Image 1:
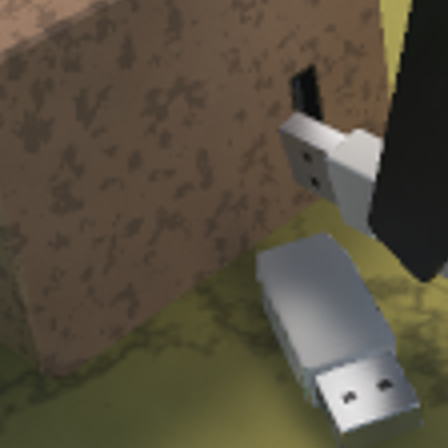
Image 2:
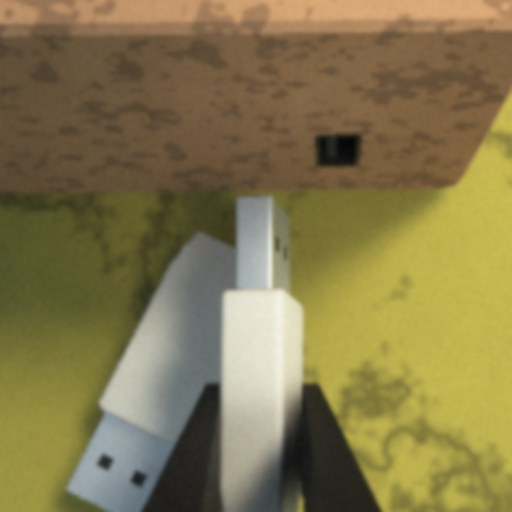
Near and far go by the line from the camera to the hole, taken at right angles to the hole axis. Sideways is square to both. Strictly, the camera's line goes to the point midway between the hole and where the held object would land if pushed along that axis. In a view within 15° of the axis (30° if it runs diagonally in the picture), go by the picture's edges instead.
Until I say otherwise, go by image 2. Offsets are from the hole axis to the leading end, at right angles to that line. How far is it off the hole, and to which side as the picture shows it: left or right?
9.8 mm to the left
